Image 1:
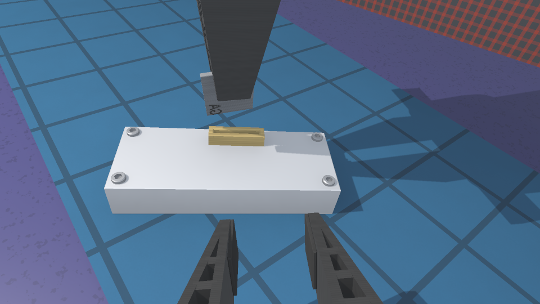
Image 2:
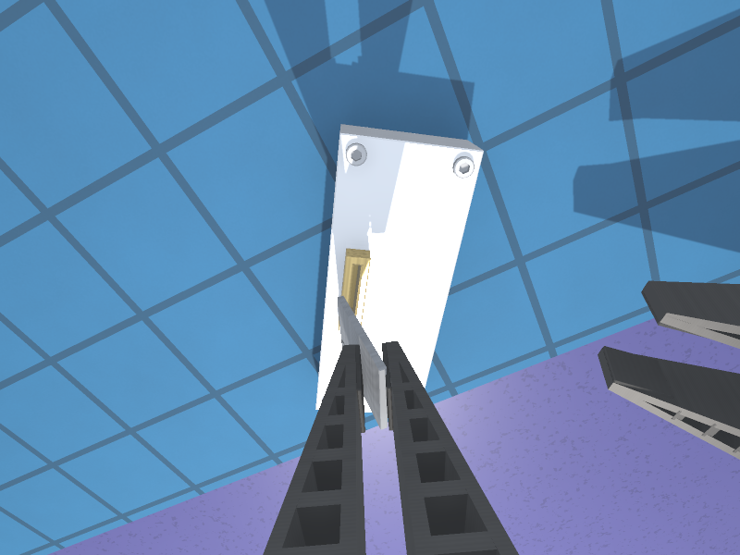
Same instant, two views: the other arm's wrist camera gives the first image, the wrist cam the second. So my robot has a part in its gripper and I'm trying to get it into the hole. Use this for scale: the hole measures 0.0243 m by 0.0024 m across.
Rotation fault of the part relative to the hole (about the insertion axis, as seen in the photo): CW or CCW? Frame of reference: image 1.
CCW
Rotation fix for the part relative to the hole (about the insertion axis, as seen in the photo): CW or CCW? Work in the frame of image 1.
CW
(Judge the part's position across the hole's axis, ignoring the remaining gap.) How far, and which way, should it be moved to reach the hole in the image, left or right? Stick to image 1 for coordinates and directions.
4.2 mm right
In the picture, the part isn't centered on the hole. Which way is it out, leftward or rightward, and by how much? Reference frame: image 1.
Leftward, 4.2 mm
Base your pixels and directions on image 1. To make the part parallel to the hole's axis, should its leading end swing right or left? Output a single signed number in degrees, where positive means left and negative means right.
2.5
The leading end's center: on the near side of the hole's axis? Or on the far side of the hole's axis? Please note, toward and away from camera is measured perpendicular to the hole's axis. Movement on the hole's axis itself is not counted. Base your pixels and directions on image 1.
Far side
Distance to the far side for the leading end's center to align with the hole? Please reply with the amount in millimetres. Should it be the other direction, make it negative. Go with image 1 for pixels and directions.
-3.1
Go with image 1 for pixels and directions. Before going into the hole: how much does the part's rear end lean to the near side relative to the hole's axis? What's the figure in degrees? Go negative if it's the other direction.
20.7
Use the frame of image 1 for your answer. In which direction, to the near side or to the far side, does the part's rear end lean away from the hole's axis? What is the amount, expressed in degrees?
20.7 degrees to the near side
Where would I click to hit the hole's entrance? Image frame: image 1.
(236, 131)
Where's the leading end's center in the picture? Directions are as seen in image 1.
(229, 110)
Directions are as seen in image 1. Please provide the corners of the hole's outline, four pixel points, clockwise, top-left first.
(214, 129), (259, 130), (259, 133), (213, 132)
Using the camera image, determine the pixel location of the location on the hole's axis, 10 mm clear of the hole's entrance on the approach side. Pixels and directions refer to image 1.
(237, 116)
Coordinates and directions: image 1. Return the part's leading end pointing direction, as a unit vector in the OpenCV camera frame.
[-0.07, 0.43, 0.90]
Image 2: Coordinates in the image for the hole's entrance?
(353, 297)
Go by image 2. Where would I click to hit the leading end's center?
(342, 325)
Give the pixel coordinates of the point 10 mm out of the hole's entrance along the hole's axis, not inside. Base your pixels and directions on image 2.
(354, 313)
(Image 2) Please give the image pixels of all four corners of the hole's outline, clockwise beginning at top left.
(353, 265), (361, 266), (353, 327), (346, 326)
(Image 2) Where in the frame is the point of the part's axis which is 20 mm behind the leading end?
(366, 369)
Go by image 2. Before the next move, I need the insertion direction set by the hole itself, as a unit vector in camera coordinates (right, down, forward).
[-0.05, -0.46, 0.89]
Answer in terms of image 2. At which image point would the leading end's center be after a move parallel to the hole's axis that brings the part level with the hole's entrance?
(343, 306)
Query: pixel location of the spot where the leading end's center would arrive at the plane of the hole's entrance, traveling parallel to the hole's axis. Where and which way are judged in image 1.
(229, 127)
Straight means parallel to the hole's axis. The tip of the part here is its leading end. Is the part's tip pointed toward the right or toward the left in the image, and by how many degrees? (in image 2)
Toward the left, 20.1°
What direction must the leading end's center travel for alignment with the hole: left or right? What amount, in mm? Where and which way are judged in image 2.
3.6 mm right
